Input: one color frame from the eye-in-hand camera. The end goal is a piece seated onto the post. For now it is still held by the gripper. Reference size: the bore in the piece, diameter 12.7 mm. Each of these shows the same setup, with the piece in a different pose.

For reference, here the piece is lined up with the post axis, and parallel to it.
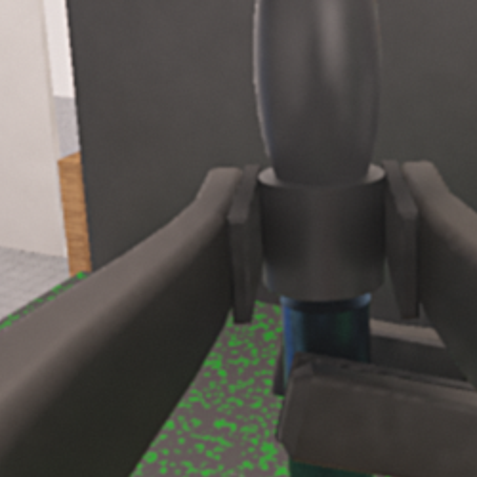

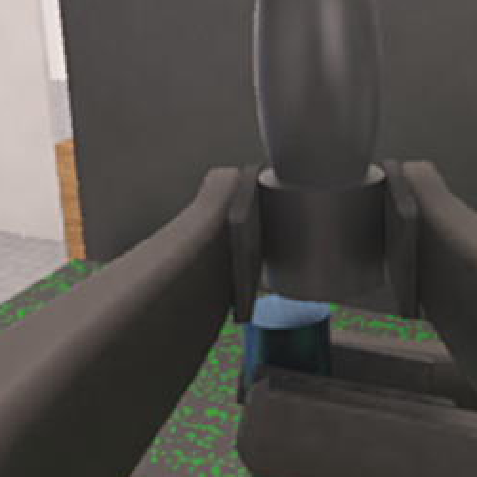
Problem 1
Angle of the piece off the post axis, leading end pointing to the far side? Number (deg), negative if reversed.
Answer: 0
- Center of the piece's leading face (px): (324, 280)

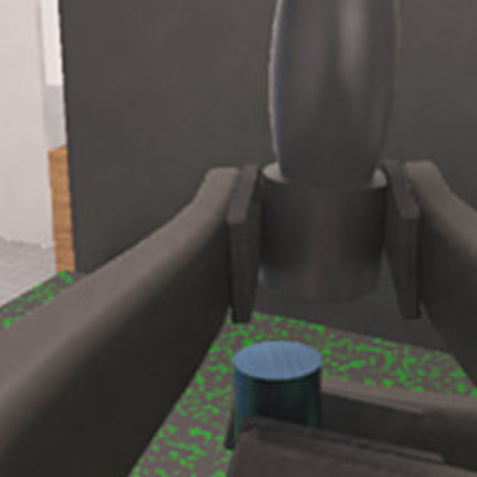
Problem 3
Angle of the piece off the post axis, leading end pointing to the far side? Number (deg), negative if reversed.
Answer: 0
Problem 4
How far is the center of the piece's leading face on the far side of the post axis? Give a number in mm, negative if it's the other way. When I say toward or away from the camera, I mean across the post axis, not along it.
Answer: 1.4
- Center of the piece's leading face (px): (318, 280)

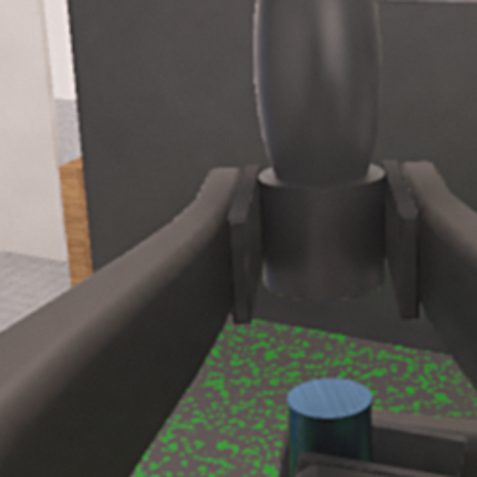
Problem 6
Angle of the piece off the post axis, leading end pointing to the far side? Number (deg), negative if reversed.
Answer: 0
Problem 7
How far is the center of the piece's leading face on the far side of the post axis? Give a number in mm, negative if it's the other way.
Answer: -3.5
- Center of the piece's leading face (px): (324, 280)

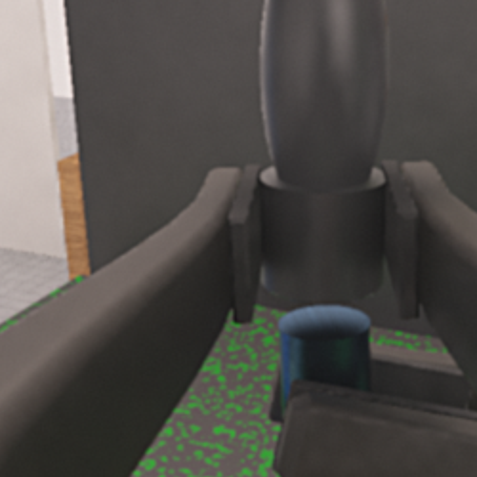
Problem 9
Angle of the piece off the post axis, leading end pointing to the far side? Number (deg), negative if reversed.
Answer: 2
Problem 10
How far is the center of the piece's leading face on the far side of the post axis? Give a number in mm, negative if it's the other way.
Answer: 4.7
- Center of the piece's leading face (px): (322, 280)

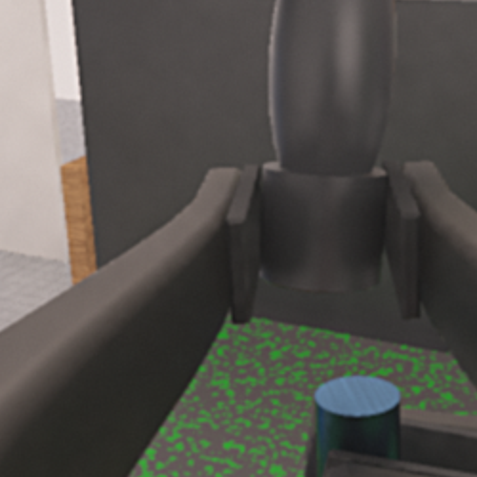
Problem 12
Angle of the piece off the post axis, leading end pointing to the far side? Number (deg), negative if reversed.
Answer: -6
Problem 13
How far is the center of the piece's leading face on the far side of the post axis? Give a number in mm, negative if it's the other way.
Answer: -3.6
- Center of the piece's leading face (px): (319, 277)

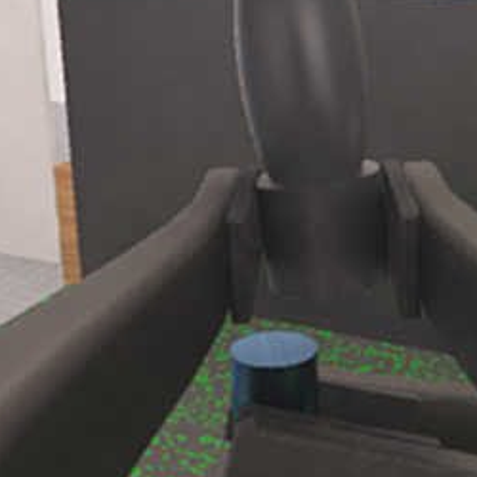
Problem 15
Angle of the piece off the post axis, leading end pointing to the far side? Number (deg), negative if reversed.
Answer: -1
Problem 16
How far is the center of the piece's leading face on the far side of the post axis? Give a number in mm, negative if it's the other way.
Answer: -1.0
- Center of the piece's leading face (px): (330, 279)

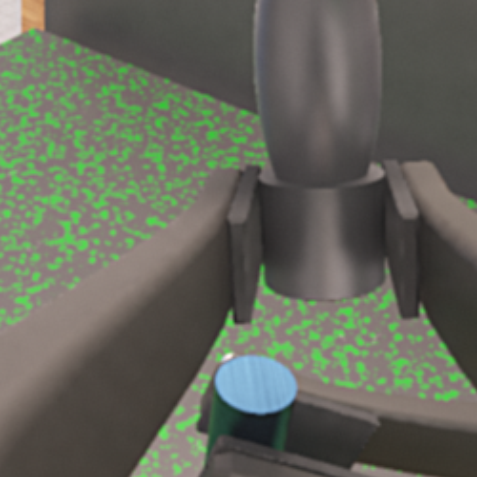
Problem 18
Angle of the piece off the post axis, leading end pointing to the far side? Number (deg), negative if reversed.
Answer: -15
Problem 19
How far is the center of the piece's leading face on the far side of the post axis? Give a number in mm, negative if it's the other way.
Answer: -1.6
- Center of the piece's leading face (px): (324, 280)
